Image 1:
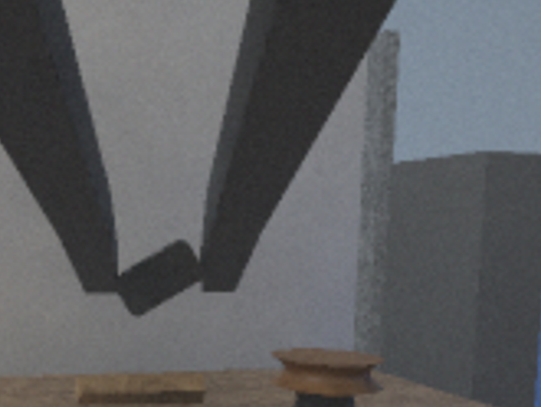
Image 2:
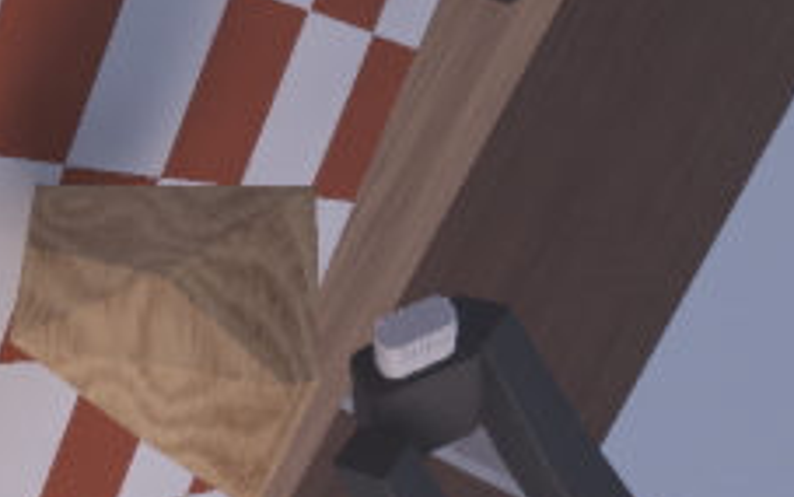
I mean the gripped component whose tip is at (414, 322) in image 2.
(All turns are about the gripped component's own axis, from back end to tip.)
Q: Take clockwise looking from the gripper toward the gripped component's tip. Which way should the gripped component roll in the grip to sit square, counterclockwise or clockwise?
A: clockwise
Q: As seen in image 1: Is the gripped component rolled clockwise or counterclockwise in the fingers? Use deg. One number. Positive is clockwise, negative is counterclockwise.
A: -30
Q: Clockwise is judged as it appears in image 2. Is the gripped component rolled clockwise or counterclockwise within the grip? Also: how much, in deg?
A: 30 degrees clockwise
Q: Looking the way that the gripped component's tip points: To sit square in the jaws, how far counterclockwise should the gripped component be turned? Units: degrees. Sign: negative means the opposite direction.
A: -30
